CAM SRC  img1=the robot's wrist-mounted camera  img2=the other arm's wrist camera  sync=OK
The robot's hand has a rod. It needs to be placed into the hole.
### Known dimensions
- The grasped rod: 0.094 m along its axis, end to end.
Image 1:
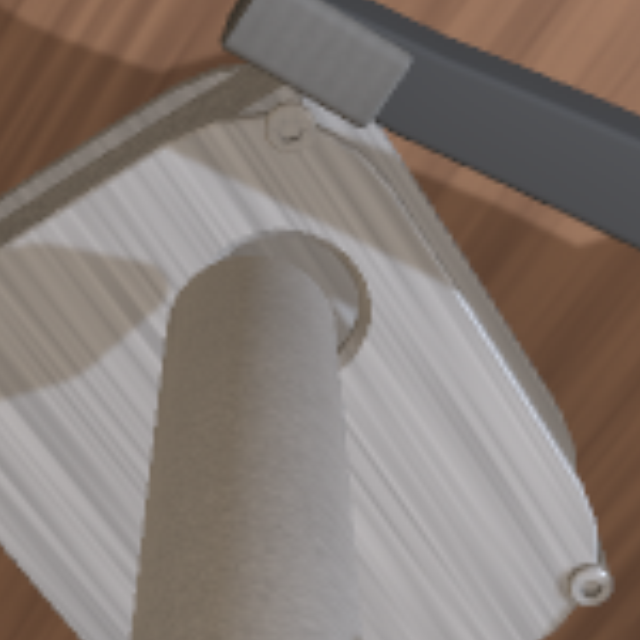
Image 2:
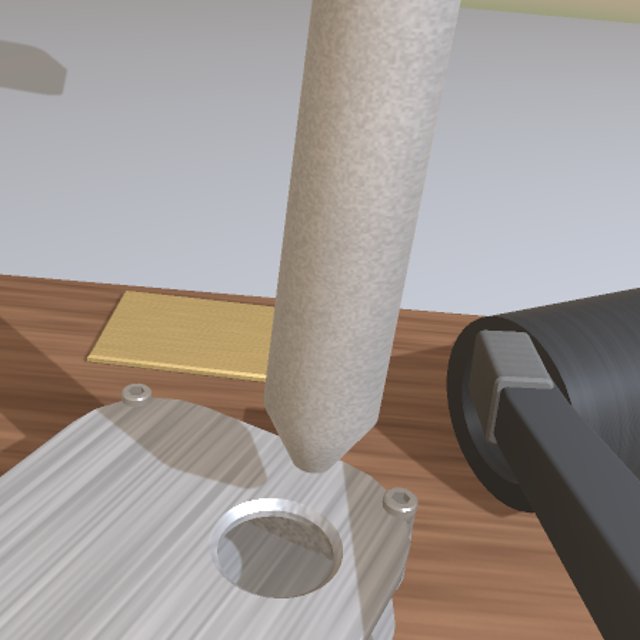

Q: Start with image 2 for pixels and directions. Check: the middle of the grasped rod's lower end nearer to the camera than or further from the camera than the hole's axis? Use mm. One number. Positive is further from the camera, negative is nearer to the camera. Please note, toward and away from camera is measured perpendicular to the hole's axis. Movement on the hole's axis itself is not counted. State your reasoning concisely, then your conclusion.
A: Image 2: tip at (312, 460), hole at (276, 544)
Image 1: tip at (251, 296), hole at (280, 312)
Let g be the gap along the axis, d the offset away from image 2's camera, and s the offset to the right in image 2
s ≈ 4.3 mm
In image 2 it looks 13.1 mm out along the axis: 0.71 g + 0.7 d - 0.02 s = 13.1
In image 1 it looks -1.7 mm out along the axis: 0.42 g - 0.52 d - 0.75 s = -1.7
Solving: g = 11.9 mm, d = 6.7 mm
So: 6.7

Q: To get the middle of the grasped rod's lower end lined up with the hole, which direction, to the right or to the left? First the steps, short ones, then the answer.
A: Tip at (312, 460), hole at (276, 544)
Gap along the axis ≈ 11.8 mm
Pushed straight in, it lands at (305, 517)
Its miss has a component of 27.0 px to the right
Scale that way ≈ 6.3 px/mm
Offset = 27.0 / 6.3 = 4.3 mm
So: left

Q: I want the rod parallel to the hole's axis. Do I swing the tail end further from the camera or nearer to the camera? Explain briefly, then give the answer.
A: Tip at (312, 460)
50 mm back along its center line: (361, 150)
If it were straight, that would be at (345, 152)
The difference has a component of 3.4 px further from the camera
At about 2.5 px/mm, that's 3.4 / 2.5 = 1.4 mm
Its tail end leans asin(1.4 / 50) = 2° that way, so its tip points nearer to the camera
So: nearer

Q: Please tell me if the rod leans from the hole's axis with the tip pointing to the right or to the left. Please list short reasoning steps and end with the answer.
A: Tip at (312, 460)
50 mm back along its center line: (361, 150)
If it were straight, that would be at (345, 152)
The difference has a component of 16.3 px to the right
At about 7.81 px/mm, that's 16.3 / 7.81 = 2.1 mm
Its tail end leans asin(2.1 / 50) = 2° that way, so its tip points to the left
So: left
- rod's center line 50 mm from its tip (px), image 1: (248, 513)
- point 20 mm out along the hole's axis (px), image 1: (282, 390)
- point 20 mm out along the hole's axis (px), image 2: (285, 442)
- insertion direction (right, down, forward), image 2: [-0.06, 0.88, 0.47]
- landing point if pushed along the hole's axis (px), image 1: (252, 254)
